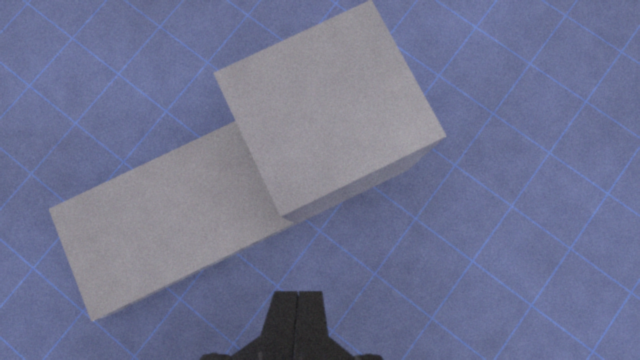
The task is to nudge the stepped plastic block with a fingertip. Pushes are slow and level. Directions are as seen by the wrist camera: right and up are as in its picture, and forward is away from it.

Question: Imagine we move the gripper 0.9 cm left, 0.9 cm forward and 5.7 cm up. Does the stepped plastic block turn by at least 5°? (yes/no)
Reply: no

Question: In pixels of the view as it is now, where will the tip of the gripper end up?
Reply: [274, 132]

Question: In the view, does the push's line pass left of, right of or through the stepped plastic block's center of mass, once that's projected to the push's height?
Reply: Through it

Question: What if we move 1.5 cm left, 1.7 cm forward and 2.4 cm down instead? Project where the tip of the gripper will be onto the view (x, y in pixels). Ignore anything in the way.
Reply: [260, 354]
